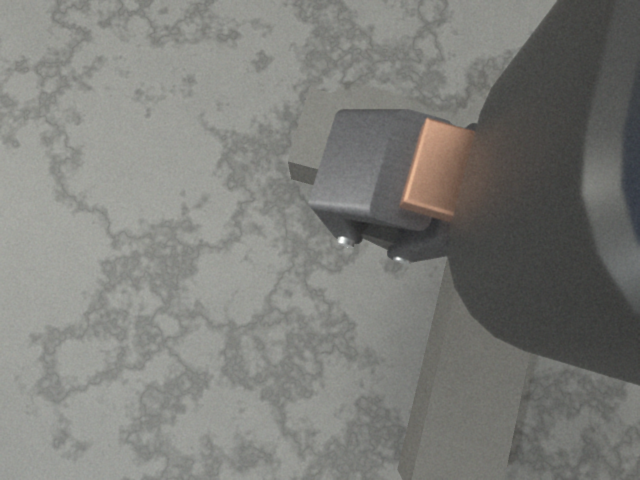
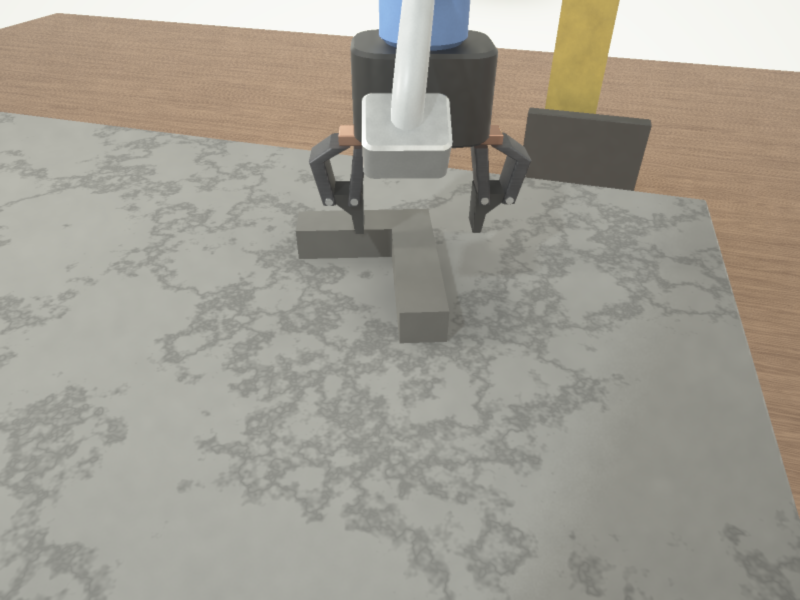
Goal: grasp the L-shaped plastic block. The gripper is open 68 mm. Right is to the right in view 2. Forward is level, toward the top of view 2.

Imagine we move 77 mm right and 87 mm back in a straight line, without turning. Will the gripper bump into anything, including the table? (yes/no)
no
